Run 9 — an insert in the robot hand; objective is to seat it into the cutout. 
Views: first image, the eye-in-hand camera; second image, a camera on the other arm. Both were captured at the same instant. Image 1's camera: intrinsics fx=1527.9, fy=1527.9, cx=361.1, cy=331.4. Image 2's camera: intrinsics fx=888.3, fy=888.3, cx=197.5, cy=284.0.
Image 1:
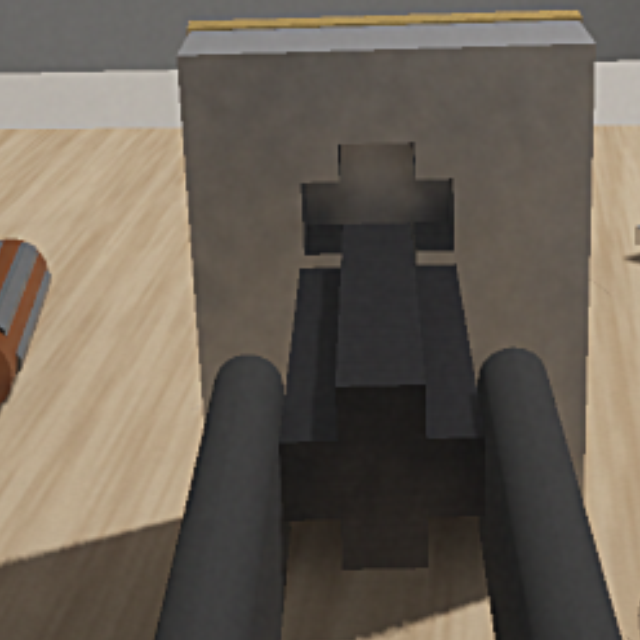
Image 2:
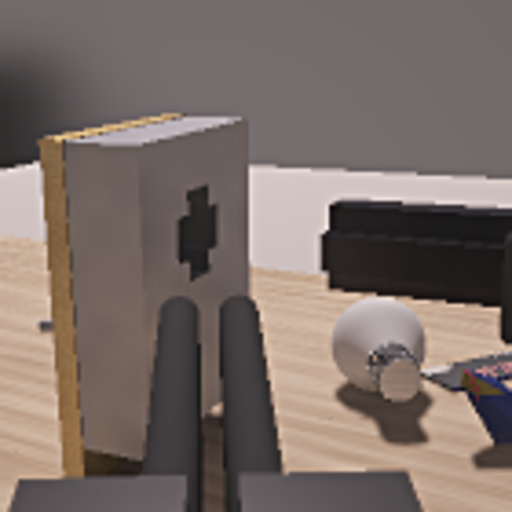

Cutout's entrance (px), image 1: (378, 217)
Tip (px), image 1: (378, 297)
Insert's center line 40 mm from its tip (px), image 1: (382, 446)
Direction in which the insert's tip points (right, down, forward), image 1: [0.00, -0.36, 0.93]
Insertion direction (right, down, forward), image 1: [0.00, -0.36, 0.93]
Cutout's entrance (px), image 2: (198, 232)
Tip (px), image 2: (334, 244)
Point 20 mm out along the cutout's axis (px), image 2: (282, 239)
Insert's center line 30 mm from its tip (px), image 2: (482, 256)
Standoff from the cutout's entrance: 31.7 mm
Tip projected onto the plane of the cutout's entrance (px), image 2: (198, 232)
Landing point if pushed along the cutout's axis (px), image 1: (376, 217)
